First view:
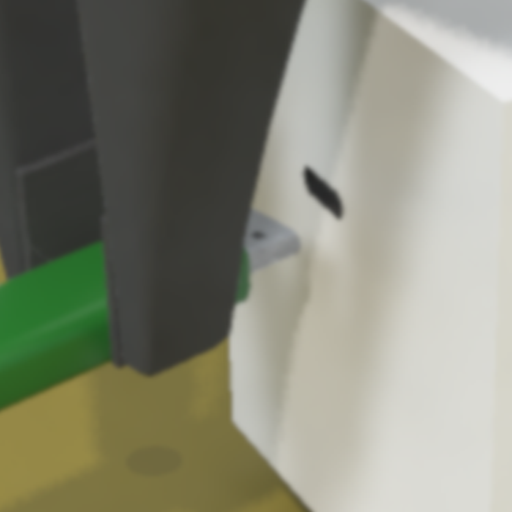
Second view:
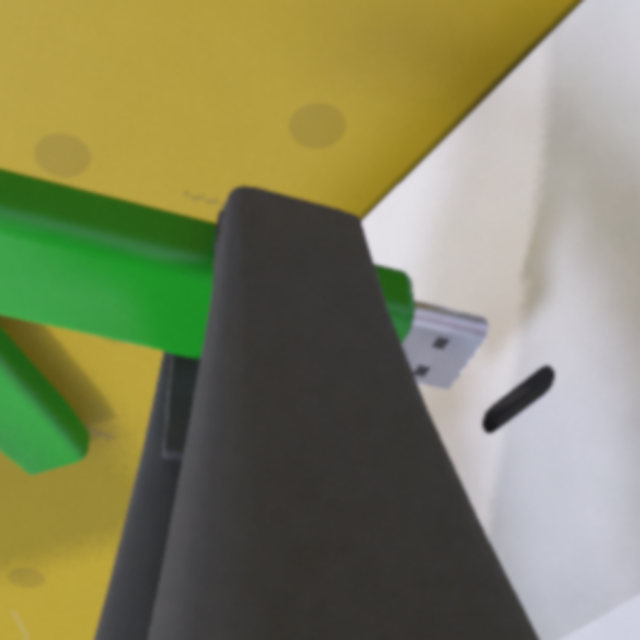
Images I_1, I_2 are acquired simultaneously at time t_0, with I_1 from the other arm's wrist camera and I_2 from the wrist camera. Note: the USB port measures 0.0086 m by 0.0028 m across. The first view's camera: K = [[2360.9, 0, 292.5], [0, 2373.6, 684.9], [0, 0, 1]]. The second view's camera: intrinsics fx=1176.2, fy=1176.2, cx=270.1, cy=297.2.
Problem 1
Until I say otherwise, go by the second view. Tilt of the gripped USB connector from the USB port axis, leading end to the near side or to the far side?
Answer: near side
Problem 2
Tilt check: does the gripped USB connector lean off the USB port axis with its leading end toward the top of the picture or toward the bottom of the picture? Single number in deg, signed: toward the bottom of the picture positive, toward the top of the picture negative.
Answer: -12
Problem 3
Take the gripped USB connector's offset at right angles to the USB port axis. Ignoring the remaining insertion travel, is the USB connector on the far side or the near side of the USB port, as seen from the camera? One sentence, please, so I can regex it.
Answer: It is on the far side.
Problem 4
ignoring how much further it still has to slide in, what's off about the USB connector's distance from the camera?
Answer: it's too far
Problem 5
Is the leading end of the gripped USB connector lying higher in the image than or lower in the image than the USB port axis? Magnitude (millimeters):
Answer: higher, 2 mm
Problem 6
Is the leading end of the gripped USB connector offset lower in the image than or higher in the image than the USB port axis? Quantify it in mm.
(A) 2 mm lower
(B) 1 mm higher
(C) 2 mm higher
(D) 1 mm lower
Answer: C
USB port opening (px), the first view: (322, 192)
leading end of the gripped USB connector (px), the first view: (272, 228)
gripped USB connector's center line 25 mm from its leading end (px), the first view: (54, 323)
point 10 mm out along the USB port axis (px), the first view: (223, 215)
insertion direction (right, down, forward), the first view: [0.91, -0.27, 0.32]
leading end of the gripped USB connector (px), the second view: (466, 354)
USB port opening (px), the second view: (517, 400)
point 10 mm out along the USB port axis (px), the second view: (424, 355)
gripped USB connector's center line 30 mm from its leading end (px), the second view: (107, 268)
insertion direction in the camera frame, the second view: [0.82, 0.39, 0.42]
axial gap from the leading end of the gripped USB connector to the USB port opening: 5 mm
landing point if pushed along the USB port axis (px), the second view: (512, 377)
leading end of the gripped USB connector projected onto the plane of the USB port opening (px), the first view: (323, 217)
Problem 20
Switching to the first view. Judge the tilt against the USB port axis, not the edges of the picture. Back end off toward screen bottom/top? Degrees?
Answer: Toward screen bottom, 8°
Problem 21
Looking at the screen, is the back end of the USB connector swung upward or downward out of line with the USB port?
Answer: downward
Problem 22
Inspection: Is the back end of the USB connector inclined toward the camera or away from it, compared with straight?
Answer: The back end is inclined 14° toward the camera.
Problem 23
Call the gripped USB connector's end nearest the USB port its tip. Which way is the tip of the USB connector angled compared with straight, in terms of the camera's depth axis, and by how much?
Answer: Away from the camera, 14°
